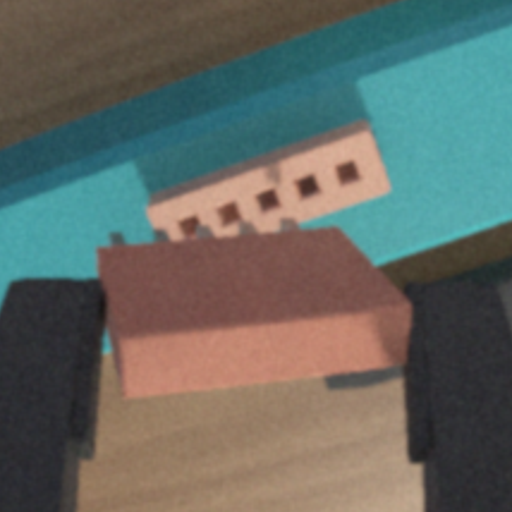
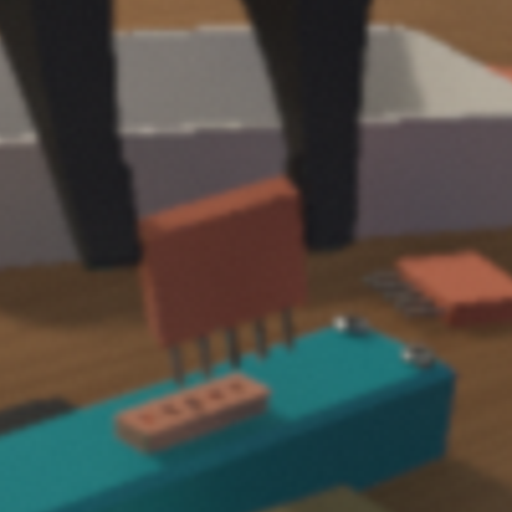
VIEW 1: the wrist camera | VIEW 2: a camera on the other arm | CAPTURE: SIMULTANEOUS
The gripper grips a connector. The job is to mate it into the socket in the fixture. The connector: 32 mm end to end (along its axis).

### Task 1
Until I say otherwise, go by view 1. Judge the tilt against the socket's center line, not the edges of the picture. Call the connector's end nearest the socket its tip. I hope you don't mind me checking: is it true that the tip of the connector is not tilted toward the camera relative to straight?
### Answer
Yes
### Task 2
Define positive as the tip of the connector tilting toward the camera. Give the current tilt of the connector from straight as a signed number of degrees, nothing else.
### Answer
-8
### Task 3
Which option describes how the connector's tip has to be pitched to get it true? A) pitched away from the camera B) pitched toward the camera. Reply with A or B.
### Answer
B
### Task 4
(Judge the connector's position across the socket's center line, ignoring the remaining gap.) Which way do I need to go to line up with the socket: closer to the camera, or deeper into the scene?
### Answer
Closer to the camera.
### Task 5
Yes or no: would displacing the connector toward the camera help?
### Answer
Yes
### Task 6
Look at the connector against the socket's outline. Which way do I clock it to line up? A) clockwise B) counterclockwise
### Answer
B
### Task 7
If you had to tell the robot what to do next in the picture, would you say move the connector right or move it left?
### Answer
I'd say move it right.
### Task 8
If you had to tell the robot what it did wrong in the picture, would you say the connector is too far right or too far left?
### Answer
I'd say it's too far left.
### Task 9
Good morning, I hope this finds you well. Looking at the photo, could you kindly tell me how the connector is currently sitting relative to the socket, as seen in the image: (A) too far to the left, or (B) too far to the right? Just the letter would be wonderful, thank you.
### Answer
A
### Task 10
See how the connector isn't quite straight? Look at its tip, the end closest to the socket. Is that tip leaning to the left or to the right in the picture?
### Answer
Left
